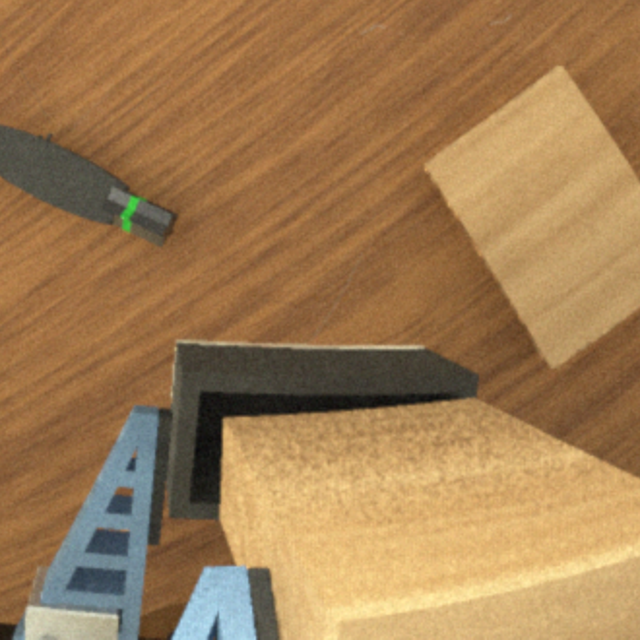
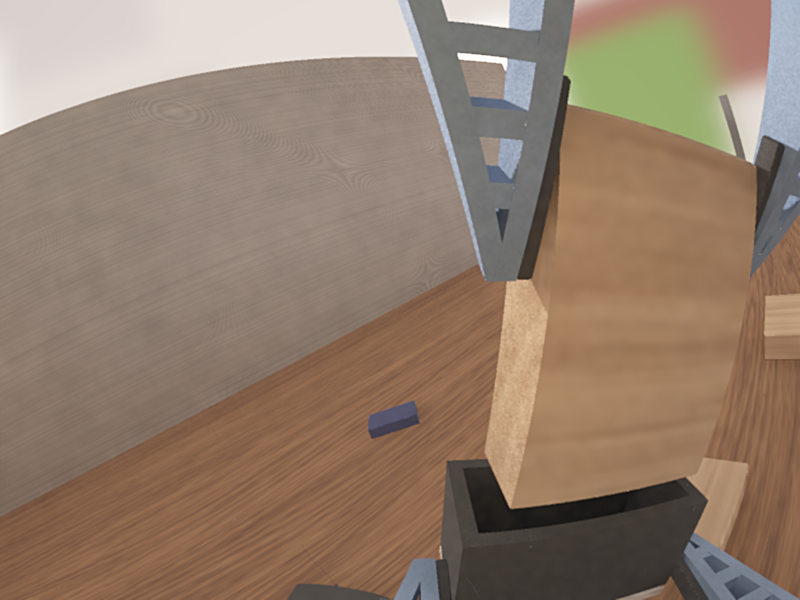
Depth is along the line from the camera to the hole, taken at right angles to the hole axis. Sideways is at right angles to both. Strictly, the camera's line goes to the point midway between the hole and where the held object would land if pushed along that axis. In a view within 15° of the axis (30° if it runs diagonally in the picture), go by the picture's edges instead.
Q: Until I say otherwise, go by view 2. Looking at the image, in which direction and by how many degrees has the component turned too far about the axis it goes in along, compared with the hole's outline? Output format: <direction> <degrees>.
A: counterclockwise 3
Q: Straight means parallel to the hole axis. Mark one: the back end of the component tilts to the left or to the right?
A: right
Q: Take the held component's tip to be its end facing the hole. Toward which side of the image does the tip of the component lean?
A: Left
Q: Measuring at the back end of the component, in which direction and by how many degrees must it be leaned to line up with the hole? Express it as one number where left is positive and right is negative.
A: +2°
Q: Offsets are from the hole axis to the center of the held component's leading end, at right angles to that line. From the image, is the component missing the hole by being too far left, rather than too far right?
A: No
